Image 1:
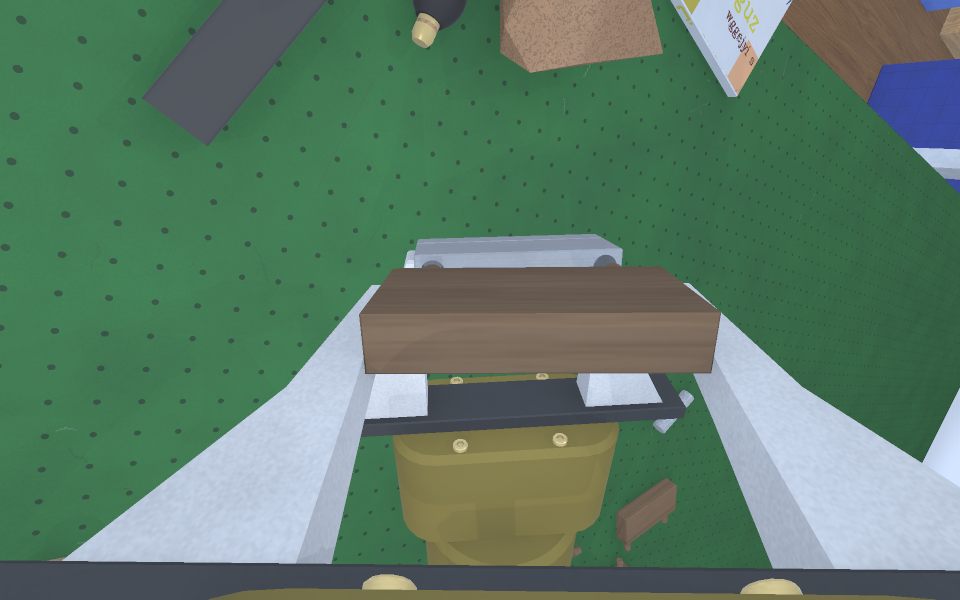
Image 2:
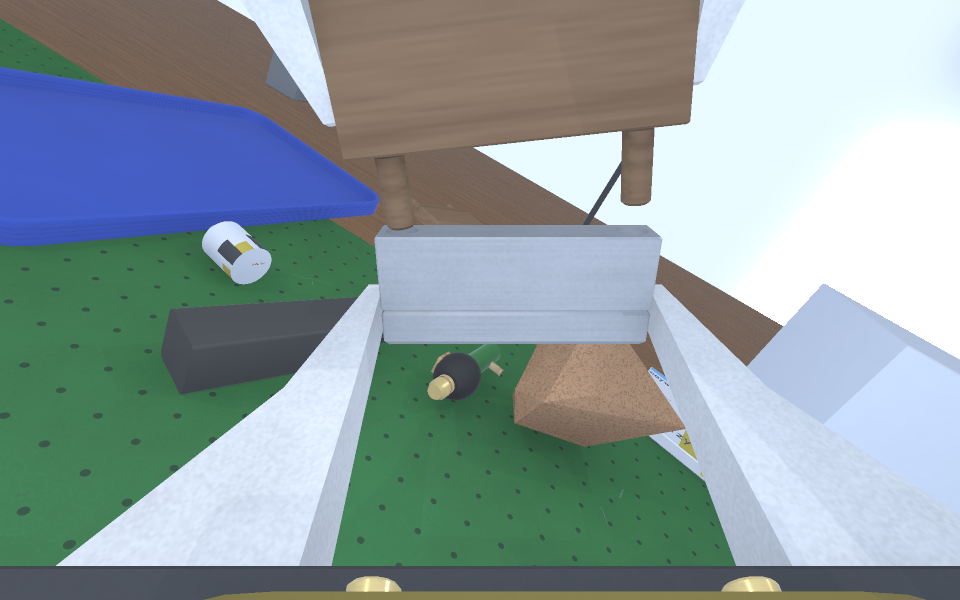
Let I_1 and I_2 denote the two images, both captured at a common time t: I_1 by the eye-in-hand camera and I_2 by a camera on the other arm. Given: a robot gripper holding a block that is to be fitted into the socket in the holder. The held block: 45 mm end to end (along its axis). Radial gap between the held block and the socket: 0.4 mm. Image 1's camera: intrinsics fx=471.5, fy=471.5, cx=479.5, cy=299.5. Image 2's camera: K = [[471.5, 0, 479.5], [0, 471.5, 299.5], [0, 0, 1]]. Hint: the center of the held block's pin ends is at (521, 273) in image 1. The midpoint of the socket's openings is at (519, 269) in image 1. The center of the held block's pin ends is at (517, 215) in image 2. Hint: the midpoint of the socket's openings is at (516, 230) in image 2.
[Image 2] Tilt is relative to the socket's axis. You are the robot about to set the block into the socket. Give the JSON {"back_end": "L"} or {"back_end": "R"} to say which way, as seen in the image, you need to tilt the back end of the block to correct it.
{"back_end": "R"}
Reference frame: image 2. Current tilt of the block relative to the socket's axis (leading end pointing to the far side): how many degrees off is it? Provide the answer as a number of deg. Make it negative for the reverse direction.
1.6
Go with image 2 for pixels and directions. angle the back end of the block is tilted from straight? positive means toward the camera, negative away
+1.6°
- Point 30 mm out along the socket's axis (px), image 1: (543, 305)
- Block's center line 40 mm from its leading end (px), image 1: (535, 334)
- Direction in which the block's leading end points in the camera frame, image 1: [0.02, -0.33, 0.94]
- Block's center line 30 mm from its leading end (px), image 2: (505, 43)
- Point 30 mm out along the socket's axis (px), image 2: (522, 63)
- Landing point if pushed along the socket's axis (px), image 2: (517, 231)
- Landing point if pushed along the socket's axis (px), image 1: (519, 270)
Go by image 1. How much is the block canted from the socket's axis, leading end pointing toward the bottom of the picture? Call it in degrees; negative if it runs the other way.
-1.2
